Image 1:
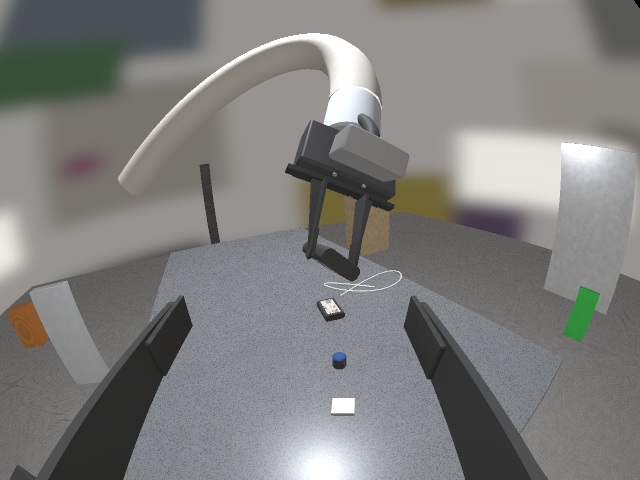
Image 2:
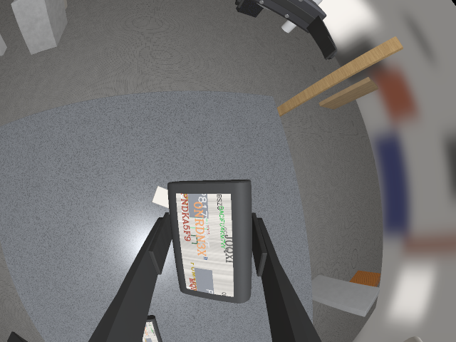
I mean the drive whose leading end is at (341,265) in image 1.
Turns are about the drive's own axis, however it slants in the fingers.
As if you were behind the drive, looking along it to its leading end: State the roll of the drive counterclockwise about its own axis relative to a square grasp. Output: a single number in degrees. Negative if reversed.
17
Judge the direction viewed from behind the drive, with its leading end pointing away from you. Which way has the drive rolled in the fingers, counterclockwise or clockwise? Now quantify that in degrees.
counterclockwise, 17°
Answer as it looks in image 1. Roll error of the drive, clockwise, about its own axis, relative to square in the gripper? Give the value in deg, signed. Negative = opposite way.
17
